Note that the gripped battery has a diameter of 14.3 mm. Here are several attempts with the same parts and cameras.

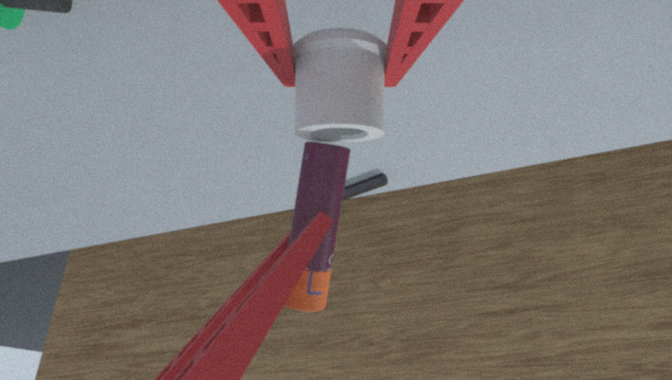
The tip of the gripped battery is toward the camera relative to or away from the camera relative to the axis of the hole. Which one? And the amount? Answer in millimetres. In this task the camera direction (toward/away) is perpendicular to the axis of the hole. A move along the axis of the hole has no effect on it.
6 mm away
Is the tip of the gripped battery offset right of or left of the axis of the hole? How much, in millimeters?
4 mm left
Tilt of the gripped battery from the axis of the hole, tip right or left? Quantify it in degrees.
8.8° right
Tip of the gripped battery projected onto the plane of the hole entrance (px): (327, 138)
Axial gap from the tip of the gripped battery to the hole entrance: 2 mm

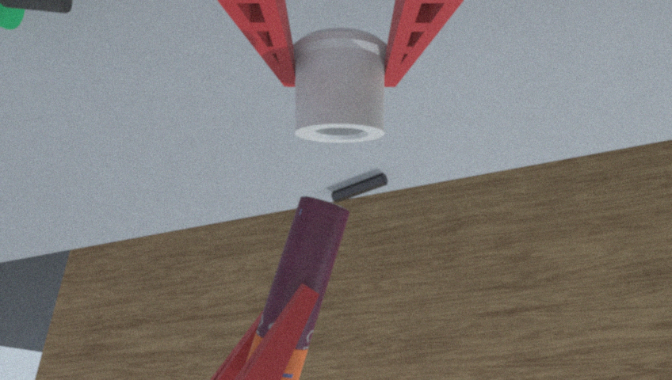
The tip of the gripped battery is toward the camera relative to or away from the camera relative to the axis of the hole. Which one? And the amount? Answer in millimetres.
6 mm toward
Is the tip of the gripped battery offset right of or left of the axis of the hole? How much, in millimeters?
4 mm left
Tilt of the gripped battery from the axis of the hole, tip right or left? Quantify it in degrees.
17.0° right
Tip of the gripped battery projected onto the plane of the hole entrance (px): (326, 129)
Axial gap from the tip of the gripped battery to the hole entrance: 21 mm

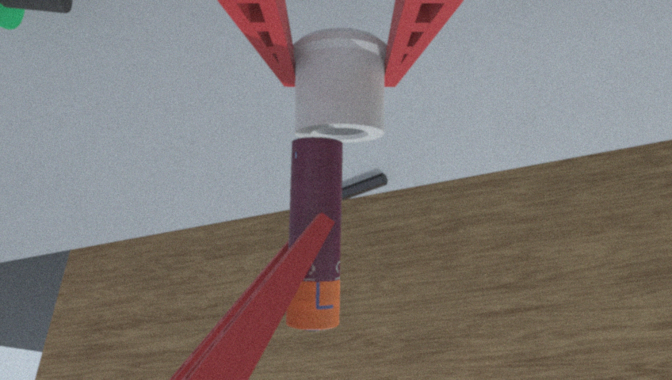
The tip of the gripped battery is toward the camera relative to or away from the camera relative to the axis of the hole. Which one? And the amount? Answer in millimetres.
6 mm toward
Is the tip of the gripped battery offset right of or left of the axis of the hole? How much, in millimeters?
6 mm left
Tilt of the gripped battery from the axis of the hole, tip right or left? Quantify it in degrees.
1.0° right
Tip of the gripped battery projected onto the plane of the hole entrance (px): (317, 129)
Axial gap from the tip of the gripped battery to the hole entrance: 3 mm

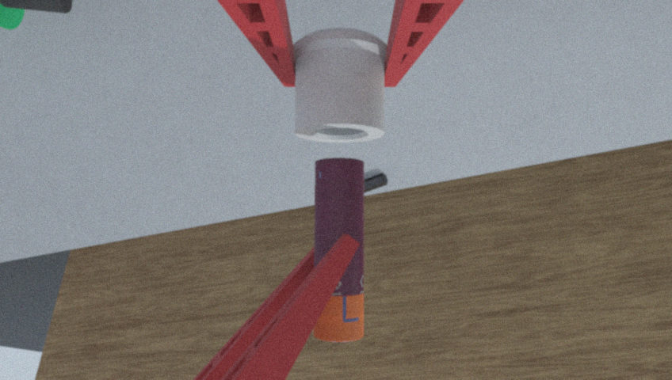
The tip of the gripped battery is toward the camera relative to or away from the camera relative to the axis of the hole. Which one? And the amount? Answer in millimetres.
0 mm
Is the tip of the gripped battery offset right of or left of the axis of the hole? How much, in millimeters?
0 mm
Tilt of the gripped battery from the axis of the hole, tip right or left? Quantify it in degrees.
0.0°
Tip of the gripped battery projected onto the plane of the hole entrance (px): (339, 134)
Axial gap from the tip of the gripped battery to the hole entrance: 8 mm

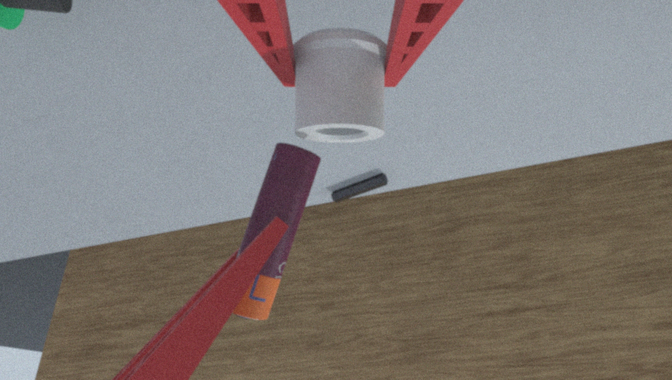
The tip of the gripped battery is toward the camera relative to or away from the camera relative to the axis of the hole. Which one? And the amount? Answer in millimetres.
5 mm away
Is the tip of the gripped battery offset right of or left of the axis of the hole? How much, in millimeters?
12 mm left
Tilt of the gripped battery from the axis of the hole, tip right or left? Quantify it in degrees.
17.9° right
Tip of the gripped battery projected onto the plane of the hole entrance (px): (299, 137)
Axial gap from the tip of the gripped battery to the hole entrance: 4 mm

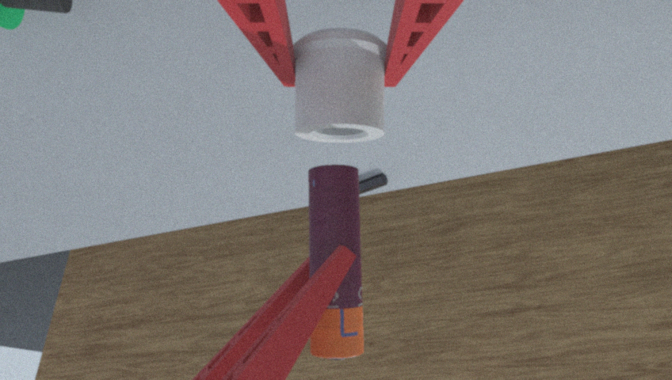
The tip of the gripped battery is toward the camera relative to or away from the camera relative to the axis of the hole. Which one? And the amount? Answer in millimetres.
3 mm toward
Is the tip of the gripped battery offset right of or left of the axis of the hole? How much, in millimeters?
2 mm left
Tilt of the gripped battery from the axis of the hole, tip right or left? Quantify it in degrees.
1.5° left
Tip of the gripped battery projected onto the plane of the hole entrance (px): (333, 131)
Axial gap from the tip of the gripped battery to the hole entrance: 11 mm

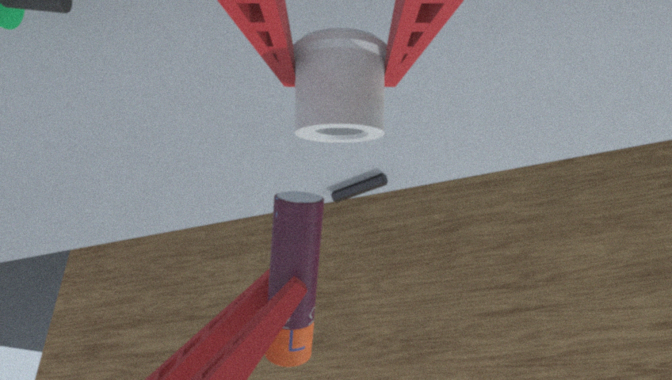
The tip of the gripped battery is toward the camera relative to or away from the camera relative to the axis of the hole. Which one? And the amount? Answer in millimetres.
2 mm toward
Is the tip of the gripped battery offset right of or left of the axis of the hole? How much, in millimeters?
11 mm left
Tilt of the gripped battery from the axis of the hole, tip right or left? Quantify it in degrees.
4.2° right
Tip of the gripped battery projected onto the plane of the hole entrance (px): (300, 132)
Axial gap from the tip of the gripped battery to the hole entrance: 19 mm

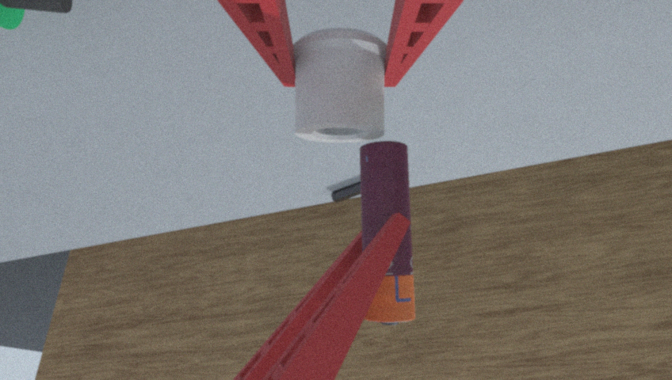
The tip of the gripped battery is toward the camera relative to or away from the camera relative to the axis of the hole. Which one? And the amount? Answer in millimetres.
4 mm away
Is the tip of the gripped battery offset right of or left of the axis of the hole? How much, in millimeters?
13 mm right
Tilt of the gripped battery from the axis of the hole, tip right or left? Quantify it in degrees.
1.5° left
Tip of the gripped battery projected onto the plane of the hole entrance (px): (383, 136)
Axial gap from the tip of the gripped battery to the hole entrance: 3 mm
